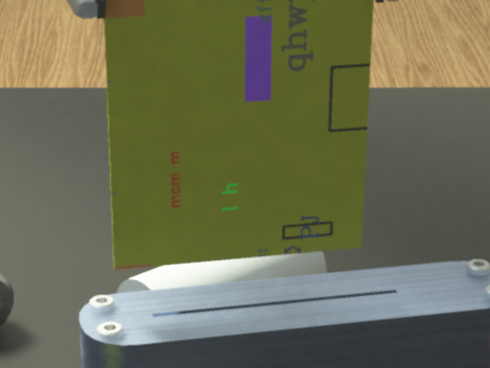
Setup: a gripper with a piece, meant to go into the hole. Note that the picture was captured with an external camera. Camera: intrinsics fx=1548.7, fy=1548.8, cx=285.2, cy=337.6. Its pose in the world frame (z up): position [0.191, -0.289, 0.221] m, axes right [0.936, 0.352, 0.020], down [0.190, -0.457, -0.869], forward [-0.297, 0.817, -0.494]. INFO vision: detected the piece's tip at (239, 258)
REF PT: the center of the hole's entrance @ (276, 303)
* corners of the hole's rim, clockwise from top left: (156, 313), (391, 290), (393, 293), (157, 316)
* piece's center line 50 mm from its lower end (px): (240, 32)
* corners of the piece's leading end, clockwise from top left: (120, 268), (354, 246), (355, 248), (121, 270)
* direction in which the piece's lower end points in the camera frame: [-0.02, 0.87, 0.49]
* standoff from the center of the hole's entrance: 10.7 mm
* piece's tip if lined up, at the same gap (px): (277, 259)
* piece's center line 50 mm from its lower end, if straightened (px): (240, 32)

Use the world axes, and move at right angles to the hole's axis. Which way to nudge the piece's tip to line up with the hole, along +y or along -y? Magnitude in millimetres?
+y, 2.8 mm

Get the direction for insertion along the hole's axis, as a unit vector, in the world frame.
[0.00, 0.00, -1.00]

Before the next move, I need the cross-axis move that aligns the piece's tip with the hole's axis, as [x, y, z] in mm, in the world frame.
[7.6, 2.8, 0.0]

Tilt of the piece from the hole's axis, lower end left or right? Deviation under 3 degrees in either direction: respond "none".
none

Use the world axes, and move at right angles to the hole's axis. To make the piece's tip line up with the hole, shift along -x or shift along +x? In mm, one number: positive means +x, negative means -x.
7.6

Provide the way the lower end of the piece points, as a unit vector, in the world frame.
[0.00, 0.00, -1.00]

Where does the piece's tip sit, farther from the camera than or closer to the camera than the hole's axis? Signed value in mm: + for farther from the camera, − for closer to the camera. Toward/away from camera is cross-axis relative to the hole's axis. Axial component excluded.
0.2
